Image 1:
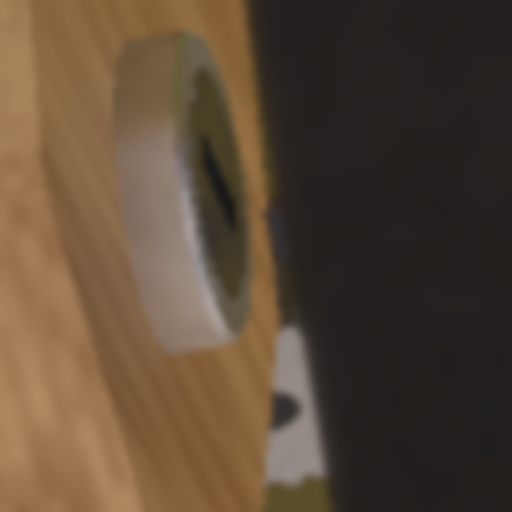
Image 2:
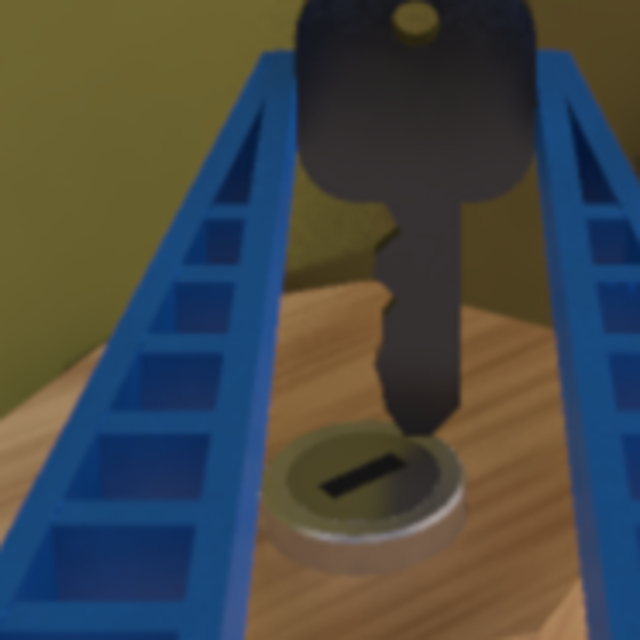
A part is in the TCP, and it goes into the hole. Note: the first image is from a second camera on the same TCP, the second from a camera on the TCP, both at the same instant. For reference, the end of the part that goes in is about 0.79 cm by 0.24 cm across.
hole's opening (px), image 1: [217, 183]

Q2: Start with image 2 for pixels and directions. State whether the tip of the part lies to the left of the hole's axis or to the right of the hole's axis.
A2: right

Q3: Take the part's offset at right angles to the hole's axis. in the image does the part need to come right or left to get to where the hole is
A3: left
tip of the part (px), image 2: [417, 430]
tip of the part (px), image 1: [268, 225]

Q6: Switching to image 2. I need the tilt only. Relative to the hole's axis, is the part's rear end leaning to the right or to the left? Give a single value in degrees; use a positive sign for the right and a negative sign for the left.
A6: +2

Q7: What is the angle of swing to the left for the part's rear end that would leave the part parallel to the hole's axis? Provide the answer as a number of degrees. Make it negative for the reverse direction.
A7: +2
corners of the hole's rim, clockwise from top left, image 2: [316, 486], [391, 451], [409, 465], [333, 500]
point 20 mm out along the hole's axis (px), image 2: [352, 281]
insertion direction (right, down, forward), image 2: [0.04, 0.92, 0.38]

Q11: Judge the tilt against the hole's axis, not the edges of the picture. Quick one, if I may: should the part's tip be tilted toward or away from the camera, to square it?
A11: Away

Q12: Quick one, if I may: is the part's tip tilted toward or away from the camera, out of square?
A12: Toward

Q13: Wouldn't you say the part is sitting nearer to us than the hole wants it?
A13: No

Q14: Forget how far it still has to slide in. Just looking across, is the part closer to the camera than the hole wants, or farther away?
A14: farther away
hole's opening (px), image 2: [363, 475]
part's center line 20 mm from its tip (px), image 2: [416, 231]
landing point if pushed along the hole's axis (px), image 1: [243, 229]

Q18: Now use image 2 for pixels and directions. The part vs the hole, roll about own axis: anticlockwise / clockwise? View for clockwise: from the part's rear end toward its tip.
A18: clockwise

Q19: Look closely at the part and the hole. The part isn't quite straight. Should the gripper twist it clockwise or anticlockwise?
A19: anticlockwise
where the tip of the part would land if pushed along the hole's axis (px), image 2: [417, 444]
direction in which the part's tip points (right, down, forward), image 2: [0.00, 0.95, 0.32]
